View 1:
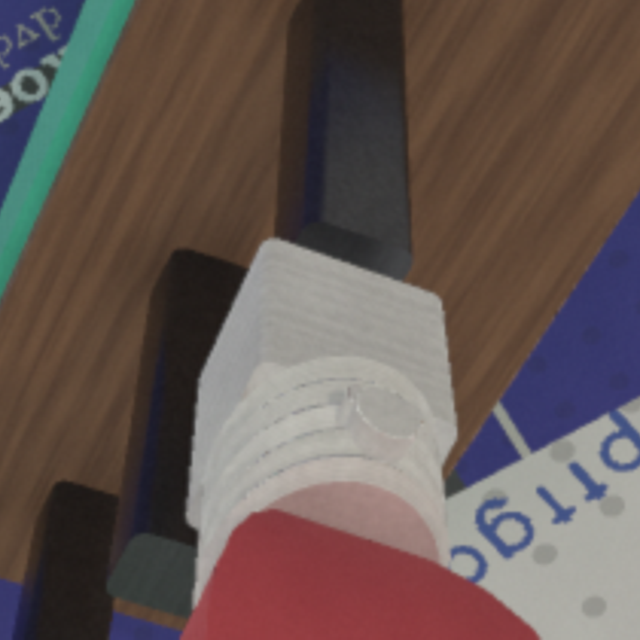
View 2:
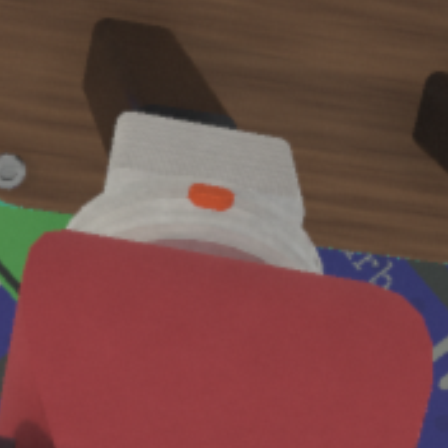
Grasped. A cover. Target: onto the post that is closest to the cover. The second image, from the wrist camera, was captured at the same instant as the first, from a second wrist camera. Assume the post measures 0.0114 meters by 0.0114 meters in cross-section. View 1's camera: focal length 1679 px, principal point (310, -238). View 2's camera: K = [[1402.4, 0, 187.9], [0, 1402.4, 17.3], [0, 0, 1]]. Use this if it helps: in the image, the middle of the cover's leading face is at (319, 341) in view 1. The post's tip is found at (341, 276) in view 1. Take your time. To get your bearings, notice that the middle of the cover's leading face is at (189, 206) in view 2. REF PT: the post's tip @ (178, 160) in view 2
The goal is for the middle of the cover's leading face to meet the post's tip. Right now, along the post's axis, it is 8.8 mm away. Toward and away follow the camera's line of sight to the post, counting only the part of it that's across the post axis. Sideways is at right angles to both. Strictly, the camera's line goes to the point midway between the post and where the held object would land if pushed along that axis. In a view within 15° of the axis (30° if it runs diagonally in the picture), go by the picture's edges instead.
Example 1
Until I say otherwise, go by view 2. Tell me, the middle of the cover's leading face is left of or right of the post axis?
Left
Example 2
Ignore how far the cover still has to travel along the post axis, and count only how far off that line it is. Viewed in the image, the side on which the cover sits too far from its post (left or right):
Left
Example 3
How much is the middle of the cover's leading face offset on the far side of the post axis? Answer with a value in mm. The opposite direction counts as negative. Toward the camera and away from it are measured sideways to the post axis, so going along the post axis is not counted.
1.7
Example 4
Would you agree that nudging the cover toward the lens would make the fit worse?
No
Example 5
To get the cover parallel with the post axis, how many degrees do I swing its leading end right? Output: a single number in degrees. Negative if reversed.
-9
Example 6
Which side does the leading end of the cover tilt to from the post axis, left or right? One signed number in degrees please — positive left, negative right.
-9
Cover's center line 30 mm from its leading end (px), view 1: (321, 596)
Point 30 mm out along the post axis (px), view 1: (337, 548)
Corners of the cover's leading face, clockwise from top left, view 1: (265, 232), (446, 296), (371, 444), (195, 385)
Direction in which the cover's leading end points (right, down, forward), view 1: [0.00, -0.31, 0.95]
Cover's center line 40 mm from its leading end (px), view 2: (190, 398)
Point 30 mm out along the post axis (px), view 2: (234, 268)
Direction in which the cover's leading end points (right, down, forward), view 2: [0.00, -0.22, 0.97]
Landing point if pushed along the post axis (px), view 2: (176, 177)
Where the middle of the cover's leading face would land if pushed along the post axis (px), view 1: (321, 271)
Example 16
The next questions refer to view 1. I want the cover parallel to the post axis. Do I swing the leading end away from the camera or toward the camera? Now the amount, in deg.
Toward, 9°
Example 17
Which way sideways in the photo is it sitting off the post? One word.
left
